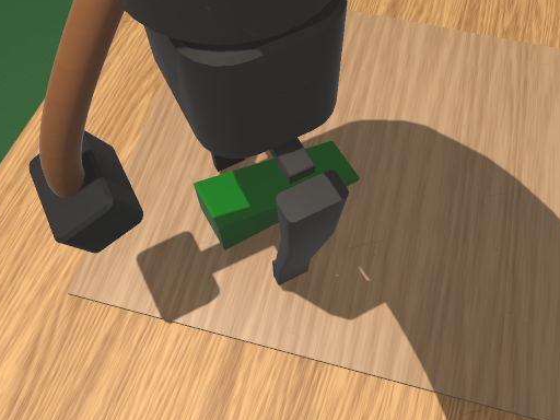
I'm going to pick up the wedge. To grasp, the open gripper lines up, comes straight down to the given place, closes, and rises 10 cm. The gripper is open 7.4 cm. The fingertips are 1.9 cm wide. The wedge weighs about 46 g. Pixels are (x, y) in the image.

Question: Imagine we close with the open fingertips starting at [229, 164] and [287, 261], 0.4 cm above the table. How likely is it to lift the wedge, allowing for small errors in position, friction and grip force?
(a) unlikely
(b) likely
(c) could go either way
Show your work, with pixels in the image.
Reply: Way in: clear.
The fingers overlap it by 2.3 cm from their tips.
Width at the pads: 3.0 cm
Once gripped, the pads press on it head-on.
Weight: about 46 g
Center of mass: [261, 195], 0.6 cm horizontally from the middle of where it's gripped
The pads can hold that.
Answer: b
